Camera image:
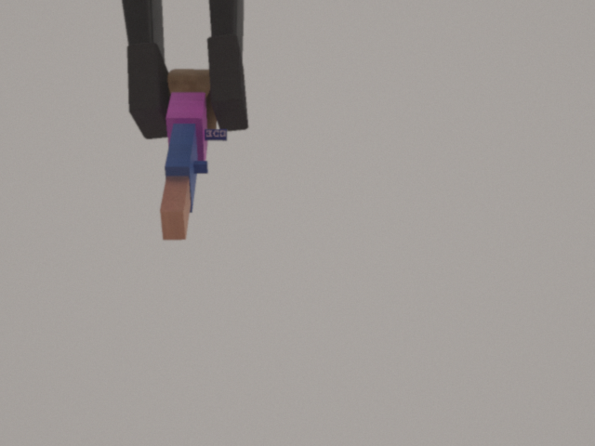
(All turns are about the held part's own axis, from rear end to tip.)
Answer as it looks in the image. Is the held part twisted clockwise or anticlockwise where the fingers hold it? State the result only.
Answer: clockwise
